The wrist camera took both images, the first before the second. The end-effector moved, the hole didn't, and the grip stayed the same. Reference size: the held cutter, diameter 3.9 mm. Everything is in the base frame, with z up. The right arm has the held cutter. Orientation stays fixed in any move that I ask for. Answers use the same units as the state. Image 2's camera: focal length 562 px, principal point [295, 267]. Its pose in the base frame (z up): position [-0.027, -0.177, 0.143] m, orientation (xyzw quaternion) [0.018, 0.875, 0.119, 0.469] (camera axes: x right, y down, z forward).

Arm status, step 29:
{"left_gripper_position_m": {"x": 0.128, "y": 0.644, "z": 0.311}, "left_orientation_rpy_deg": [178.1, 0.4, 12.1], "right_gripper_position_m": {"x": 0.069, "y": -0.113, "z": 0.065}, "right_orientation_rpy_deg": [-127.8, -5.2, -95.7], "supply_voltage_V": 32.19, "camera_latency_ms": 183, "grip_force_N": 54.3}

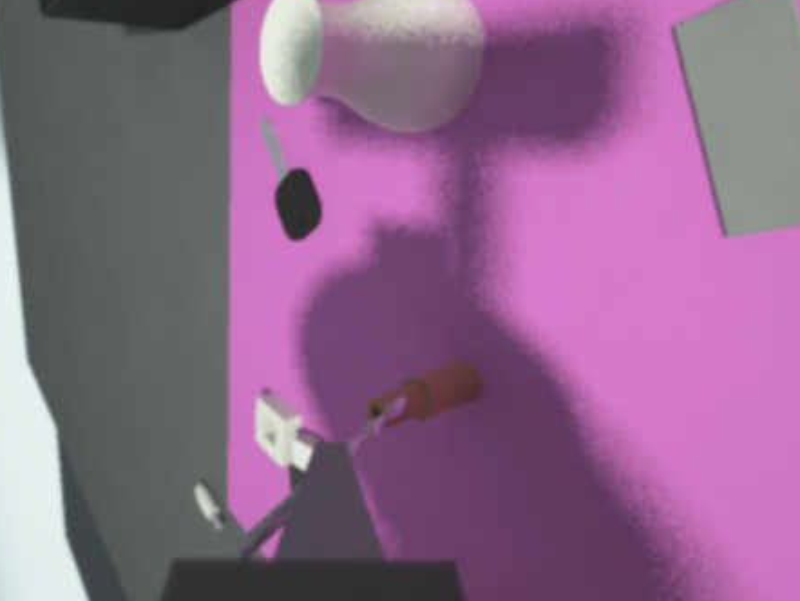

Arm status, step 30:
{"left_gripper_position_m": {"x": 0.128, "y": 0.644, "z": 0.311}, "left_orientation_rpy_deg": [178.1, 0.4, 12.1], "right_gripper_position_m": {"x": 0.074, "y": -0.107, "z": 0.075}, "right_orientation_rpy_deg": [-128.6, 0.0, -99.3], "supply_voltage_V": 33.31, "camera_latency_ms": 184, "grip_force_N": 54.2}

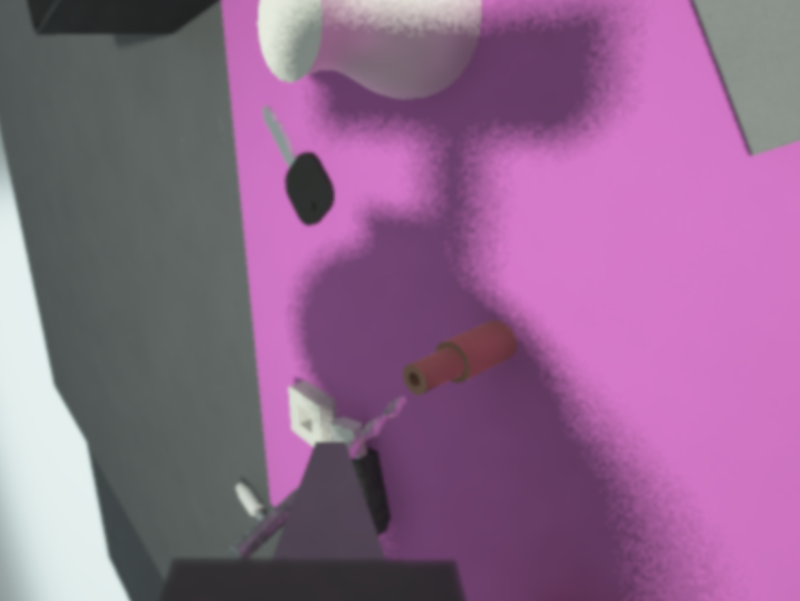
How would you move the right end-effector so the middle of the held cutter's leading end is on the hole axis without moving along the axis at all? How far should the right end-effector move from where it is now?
{"x": 0.006, "y": -0.001, "z": 0.000}
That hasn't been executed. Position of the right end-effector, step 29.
{"x": 0.069, "y": -0.113, "z": 0.065}
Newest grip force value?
54.2 N
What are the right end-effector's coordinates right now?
{"x": 0.074, "y": -0.107, "z": 0.075}
